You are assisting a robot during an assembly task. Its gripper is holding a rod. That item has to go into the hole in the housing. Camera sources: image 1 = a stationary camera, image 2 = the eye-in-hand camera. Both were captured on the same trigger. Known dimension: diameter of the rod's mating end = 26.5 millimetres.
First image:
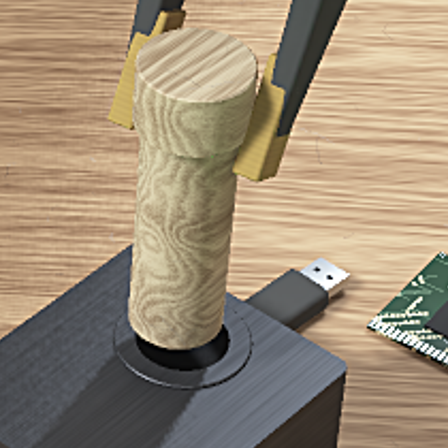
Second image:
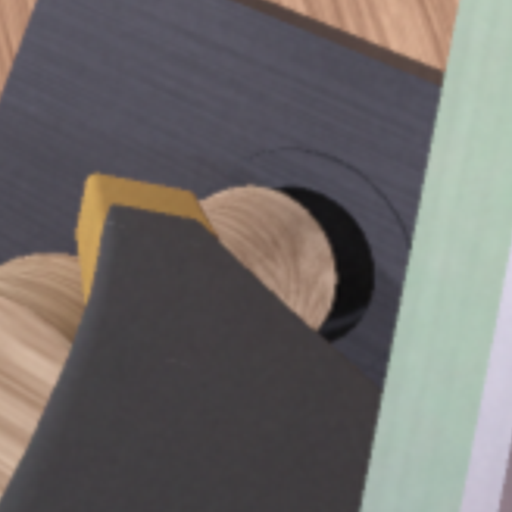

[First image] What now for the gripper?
Move the rod 2.3 mm to the right and 3.5 mm away from the viewer. Then slide it straight in.
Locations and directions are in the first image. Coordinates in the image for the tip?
(175, 316)
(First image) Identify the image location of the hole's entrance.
(182, 338)
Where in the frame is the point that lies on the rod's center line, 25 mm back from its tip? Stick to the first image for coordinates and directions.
(181, 251)
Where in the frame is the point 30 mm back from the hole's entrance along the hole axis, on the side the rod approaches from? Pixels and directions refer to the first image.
(187, 260)
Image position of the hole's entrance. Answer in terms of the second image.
(295, 266)
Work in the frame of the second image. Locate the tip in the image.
(254, 268)
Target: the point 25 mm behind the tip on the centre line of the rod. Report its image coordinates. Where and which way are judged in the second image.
(205, 303)
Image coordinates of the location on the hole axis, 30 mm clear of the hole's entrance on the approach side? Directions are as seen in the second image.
(247, 302)
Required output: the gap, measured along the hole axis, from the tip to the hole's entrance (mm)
11.7 mm
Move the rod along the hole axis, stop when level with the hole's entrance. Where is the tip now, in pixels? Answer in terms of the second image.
(273, 256)
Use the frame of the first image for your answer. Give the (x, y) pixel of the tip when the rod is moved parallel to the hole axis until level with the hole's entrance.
(173, 345)
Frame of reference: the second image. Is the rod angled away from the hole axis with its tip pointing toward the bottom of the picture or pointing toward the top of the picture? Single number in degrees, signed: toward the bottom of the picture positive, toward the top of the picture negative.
-1
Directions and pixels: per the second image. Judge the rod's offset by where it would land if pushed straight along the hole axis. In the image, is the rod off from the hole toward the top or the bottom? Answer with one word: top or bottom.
top
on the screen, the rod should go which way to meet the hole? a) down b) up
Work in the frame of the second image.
a
